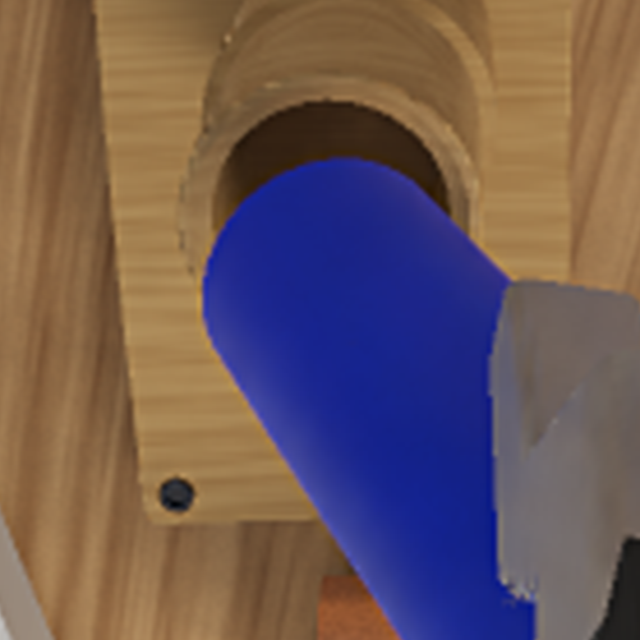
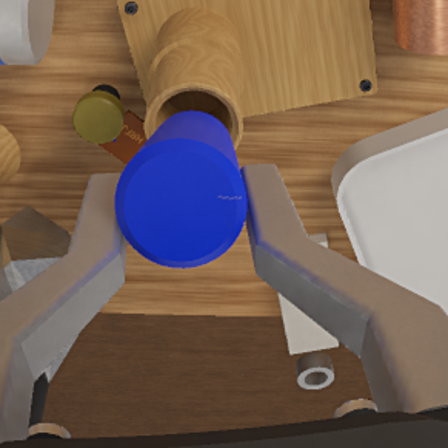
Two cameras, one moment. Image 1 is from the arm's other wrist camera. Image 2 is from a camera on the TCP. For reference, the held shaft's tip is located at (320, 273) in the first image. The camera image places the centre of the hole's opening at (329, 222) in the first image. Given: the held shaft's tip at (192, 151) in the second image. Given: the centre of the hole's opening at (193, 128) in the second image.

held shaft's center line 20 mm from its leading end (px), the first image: (396, 367)
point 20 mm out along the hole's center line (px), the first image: (315, 297)
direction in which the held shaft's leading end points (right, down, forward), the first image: [-0.50, -0.51, 0.70]
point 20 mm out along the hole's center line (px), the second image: (191, 162)
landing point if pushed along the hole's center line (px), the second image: (193, 128)
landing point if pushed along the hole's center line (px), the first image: (330, 221)
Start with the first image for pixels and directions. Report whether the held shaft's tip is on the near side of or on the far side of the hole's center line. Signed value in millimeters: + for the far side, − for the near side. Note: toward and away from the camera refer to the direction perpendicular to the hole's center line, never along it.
-0.1
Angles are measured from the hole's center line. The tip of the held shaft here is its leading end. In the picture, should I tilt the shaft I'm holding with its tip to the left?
No
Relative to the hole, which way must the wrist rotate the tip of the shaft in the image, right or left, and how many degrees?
Right, 23 degrees
